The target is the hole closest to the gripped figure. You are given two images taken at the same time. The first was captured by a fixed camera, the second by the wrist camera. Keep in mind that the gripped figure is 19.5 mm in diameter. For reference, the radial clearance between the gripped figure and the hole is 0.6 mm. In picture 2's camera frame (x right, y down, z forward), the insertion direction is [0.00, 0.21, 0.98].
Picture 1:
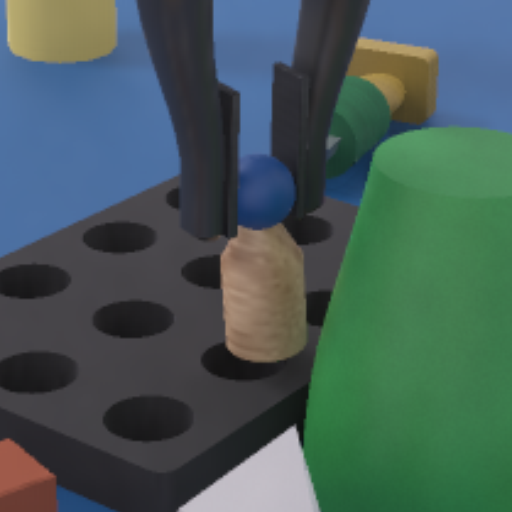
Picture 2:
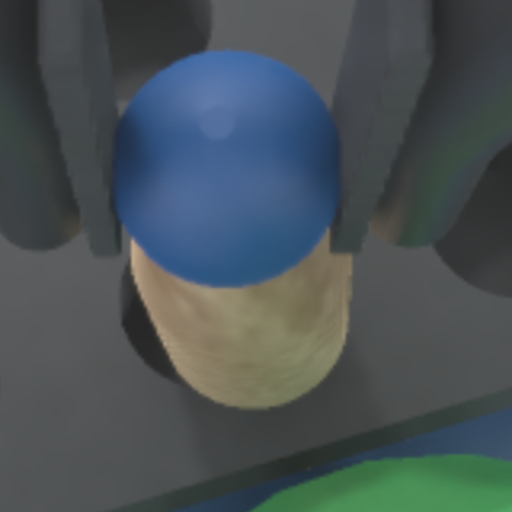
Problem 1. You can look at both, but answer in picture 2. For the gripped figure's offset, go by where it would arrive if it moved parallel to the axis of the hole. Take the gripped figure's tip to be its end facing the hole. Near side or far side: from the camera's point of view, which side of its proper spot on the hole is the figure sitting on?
Near side

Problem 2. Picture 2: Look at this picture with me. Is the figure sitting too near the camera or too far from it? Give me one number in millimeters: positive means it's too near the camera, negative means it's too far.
+3.5 mm

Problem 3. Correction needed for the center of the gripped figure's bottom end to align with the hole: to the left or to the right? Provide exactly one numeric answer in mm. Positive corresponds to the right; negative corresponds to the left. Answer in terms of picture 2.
-4.5

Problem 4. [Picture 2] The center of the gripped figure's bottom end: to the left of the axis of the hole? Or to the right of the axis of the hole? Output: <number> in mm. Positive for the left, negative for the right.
-4.5

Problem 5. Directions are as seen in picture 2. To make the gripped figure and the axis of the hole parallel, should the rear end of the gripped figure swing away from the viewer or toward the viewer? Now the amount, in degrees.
1° away

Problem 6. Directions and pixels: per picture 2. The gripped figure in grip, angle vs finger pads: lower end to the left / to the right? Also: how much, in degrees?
5° right

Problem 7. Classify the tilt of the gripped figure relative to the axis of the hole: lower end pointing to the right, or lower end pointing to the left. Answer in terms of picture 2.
Right

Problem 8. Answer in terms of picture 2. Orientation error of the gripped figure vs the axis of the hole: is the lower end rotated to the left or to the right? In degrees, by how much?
5° right
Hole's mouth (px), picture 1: (243,359)
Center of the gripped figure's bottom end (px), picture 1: (267,342)
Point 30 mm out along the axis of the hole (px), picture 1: (244,247)
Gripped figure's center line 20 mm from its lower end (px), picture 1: (262,269)
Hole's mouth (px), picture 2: (213,298)
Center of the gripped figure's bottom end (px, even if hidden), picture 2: (254,318)
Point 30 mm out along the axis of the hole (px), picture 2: (216,195)
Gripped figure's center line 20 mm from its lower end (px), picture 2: (242,257)
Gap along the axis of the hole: 5.3 mm
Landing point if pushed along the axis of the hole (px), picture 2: (252,332)
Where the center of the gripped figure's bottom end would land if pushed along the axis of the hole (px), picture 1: (267,361)
